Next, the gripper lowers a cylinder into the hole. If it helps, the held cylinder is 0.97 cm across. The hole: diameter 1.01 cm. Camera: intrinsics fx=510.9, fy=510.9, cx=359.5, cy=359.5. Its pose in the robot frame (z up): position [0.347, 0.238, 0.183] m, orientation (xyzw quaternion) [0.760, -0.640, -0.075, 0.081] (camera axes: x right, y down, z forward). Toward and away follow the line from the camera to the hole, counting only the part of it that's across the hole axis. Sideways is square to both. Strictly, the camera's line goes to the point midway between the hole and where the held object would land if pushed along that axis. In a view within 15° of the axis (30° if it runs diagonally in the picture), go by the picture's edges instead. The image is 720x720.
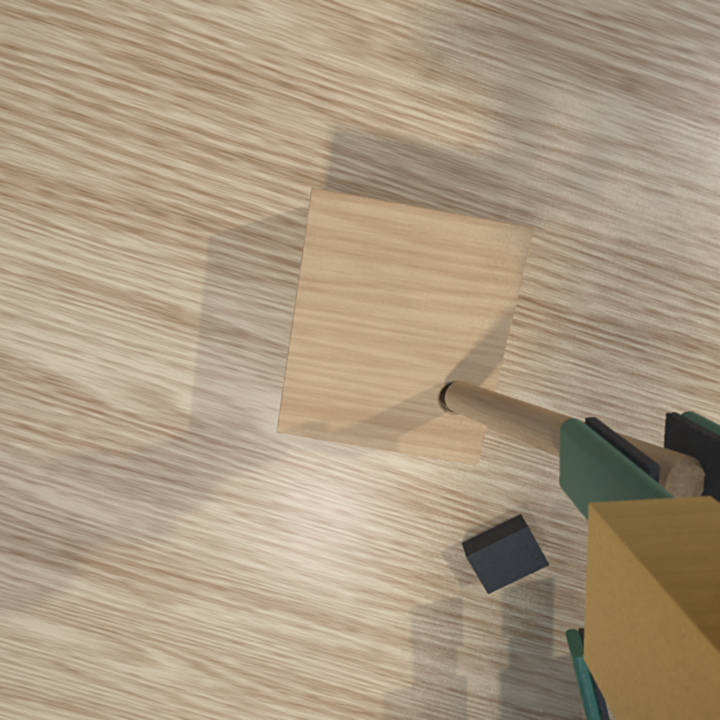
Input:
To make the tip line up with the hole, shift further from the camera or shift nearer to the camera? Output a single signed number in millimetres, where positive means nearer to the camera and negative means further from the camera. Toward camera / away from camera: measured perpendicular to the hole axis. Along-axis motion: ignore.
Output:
-1.4
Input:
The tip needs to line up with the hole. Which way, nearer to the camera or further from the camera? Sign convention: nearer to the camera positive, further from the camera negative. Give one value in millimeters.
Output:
-1.4
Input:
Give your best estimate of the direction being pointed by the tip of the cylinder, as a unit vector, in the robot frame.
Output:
[-0.12, 0.37, -0.92]
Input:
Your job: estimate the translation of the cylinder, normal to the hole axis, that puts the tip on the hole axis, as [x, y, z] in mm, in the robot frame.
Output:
[-1.5, -0.4, 0.0]
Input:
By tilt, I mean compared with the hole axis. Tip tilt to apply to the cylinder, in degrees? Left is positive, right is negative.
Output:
-21°
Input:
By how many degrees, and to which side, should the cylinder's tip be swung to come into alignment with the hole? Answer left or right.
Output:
21 degrees, right
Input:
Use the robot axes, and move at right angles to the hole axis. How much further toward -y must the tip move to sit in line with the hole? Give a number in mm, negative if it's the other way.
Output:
+0.4
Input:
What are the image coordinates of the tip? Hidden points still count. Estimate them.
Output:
(456, 395)
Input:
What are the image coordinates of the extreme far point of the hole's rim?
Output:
(463, 411)
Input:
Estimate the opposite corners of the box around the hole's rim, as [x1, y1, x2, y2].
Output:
[439, 382, 471, 413]
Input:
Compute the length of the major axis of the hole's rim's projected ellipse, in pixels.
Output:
32
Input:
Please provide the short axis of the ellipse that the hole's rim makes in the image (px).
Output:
30
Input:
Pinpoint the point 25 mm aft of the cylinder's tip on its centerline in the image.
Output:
(508, 415)
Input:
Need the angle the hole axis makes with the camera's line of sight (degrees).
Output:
19
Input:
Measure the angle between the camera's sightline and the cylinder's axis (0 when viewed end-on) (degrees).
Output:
35
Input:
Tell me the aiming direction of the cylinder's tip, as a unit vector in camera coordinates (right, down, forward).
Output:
[-0.37, -0.15, 0.92]
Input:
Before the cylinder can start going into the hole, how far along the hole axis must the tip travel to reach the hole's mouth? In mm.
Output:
2.6 mm
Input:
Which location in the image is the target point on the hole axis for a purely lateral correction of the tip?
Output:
(456, 400)
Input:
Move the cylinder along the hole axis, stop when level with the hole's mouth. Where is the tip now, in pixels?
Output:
(455, 393)
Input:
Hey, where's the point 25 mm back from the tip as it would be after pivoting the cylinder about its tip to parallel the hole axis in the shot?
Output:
(473, 422)
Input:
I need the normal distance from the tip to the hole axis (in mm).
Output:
1.6
